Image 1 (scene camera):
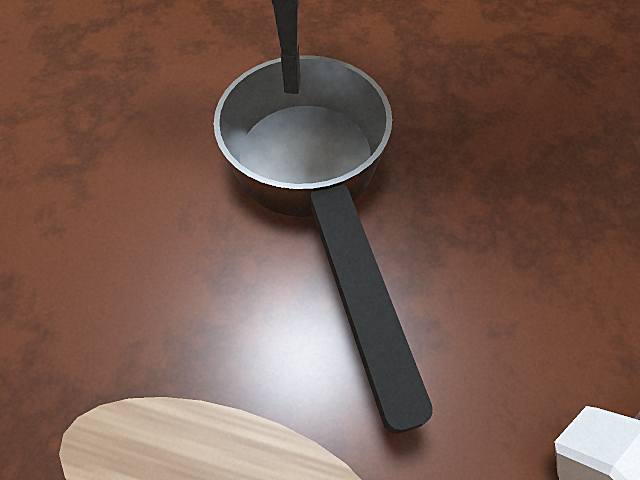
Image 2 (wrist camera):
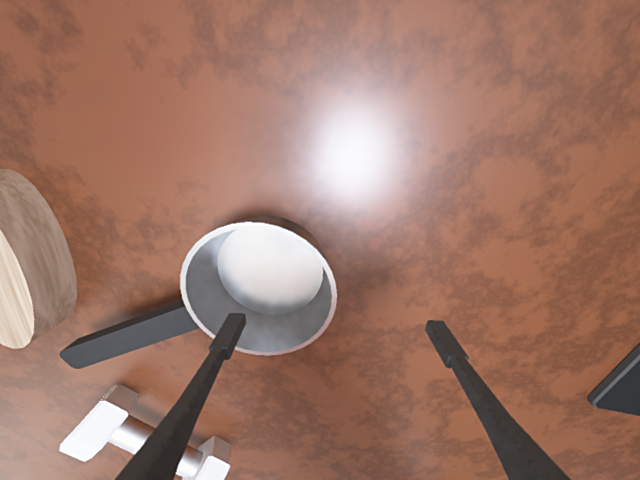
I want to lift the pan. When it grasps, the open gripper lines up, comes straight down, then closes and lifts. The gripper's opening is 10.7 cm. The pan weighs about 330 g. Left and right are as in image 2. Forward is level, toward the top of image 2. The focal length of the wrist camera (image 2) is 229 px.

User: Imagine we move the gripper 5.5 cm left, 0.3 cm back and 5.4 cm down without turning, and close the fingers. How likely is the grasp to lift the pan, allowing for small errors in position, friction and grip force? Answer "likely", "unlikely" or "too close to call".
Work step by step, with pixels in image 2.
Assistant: Open fingertips: (200, 275) and (330, 280)
Their height above the table: 1.4 cm
Way in: a finger hits the pan at (332, 303).
Answer: unlikely

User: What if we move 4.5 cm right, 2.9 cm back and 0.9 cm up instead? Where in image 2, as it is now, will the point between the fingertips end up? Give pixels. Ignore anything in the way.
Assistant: (410, 371)

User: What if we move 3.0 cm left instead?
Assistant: (285, 321)

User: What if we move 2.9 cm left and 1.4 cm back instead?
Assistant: (288, 338)
